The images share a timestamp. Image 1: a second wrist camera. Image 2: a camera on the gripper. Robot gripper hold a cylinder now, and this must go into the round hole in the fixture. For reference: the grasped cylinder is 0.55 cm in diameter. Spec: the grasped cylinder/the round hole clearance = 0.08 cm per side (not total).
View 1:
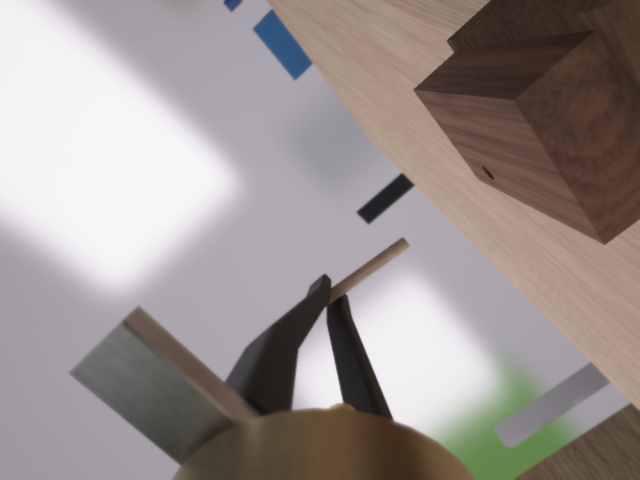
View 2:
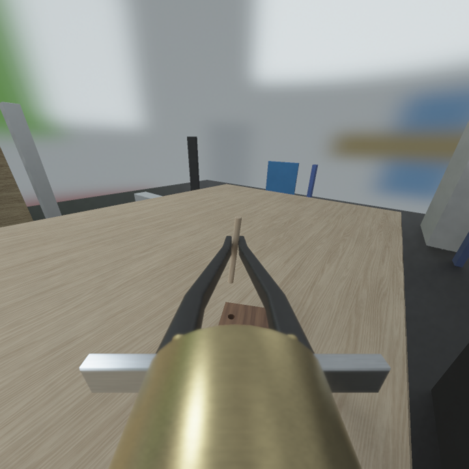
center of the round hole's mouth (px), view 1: (487, 173)
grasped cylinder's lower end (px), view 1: (406, 241)
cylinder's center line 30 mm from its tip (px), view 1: (350, 282)
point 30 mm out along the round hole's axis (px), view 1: (429, 221)
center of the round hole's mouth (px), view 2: (231, 316)
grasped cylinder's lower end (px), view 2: (230, 282)
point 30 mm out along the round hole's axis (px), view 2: (231, 294)
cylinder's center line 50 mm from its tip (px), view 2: (236, 235)
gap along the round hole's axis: 42.6 mm
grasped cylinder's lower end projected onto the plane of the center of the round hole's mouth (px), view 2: (229, 314)
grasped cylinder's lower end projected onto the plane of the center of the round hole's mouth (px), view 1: (487, 175)
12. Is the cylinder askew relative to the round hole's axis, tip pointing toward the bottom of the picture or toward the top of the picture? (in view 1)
down
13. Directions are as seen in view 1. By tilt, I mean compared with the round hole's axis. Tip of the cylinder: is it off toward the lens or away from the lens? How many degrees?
Away from the lens, 4°
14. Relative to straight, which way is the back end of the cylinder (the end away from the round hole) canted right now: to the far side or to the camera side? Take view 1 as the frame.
Camera side
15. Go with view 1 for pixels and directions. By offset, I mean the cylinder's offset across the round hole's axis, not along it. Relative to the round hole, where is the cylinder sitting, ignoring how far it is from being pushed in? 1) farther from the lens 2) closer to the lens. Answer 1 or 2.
1
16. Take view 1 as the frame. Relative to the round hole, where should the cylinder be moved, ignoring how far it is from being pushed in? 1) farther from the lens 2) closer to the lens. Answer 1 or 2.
2
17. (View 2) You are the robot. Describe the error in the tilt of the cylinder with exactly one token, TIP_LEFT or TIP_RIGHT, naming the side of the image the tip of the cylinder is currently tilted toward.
TIP_LEFT
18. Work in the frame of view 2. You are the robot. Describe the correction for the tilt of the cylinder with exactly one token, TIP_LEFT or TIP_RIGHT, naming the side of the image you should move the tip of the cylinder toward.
TIP_RIGHT
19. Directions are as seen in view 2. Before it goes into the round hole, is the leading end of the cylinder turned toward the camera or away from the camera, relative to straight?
away
